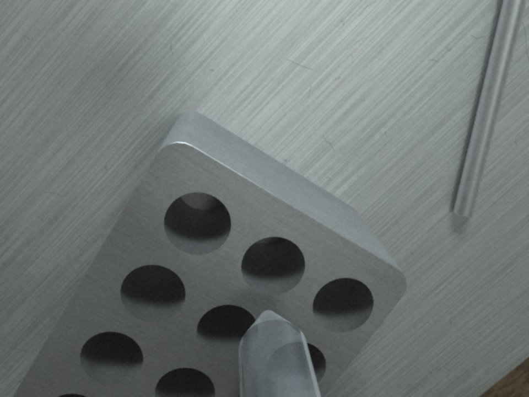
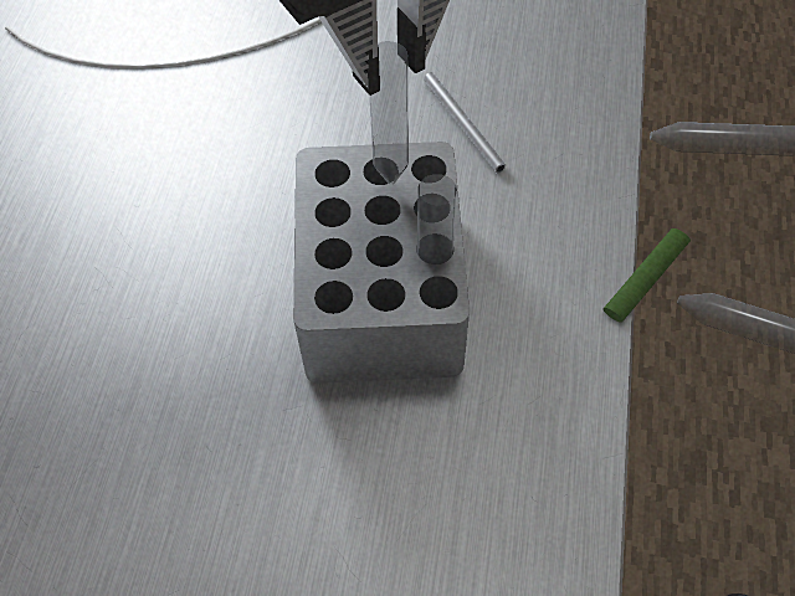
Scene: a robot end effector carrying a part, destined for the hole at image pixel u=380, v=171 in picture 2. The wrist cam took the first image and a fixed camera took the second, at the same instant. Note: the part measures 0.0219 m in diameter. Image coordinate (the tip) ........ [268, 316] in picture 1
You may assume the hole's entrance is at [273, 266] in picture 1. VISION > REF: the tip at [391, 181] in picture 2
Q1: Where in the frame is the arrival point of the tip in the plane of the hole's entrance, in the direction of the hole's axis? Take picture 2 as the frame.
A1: [391, 188]

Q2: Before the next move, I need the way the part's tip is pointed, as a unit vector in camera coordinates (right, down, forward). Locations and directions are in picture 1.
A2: [-0.07, -0.31, 0.95]

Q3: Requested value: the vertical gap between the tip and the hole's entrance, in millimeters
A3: 7.7

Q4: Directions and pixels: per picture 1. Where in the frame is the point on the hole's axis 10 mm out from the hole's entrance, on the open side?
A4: [275, 279]

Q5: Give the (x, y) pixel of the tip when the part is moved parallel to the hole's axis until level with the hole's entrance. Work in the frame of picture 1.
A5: [266, 305]

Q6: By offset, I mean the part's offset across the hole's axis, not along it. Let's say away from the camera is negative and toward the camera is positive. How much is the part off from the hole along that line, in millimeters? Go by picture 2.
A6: +14.6 mm

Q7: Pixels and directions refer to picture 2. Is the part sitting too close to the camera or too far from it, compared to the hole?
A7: Too close

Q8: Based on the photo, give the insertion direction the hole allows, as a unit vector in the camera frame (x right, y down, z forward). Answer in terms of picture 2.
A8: [0.01, 0.52, 0.86]

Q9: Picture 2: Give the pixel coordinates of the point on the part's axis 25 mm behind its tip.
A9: [390, 155]

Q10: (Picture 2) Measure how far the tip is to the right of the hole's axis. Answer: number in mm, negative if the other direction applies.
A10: 6.6

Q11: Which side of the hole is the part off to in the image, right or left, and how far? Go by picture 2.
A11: Right, 6.6 mm

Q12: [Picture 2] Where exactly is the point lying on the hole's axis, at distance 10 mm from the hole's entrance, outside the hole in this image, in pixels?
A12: [380, 161]

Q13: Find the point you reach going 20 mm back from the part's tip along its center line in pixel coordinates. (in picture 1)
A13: [273, 350]
